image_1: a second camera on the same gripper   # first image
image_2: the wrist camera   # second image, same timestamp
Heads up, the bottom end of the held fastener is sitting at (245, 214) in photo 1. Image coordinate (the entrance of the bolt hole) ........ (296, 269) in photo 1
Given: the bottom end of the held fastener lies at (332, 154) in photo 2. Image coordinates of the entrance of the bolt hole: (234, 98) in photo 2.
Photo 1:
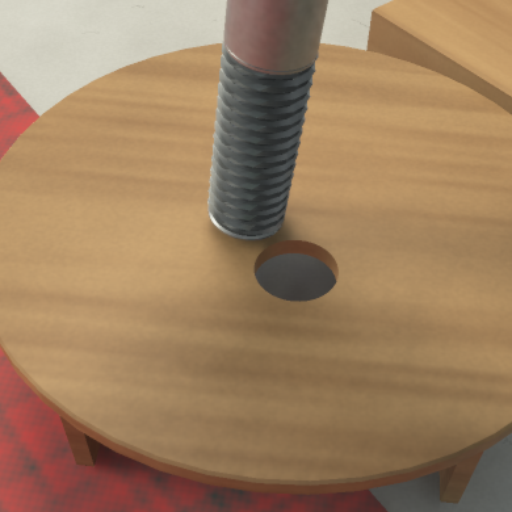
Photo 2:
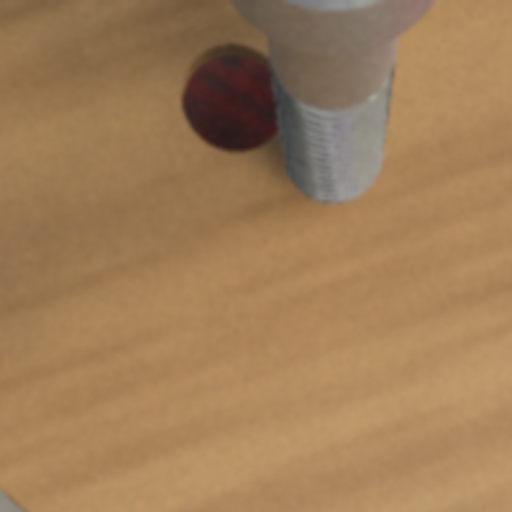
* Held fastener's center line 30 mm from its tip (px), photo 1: (273, 29)
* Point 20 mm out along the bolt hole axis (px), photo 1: (305, 156)
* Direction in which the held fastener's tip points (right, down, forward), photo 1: [-0.15, 0.55, 0.82]
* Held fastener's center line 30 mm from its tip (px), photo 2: (332, 35)
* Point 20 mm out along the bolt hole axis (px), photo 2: (237, 10)
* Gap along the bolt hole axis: 0.7 mm
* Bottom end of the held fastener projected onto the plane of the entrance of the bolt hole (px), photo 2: (332, 156)
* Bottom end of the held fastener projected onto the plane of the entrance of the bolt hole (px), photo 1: (245, 218)

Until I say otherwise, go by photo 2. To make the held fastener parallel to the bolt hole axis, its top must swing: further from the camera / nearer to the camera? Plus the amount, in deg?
Further, 2°

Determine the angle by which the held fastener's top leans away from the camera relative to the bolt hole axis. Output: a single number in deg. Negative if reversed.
-2

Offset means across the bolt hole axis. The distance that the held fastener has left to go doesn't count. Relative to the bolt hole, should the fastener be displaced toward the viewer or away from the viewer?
Away from the viewer

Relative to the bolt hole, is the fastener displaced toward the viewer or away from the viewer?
Toward the viewer

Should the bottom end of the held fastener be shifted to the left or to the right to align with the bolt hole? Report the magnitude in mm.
Left, 12.2 mm

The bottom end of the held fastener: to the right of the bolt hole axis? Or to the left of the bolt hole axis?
Right

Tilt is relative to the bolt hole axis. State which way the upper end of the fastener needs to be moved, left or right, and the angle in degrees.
Right, 6 degrees

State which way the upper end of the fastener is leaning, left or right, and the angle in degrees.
Left, 6 degrees
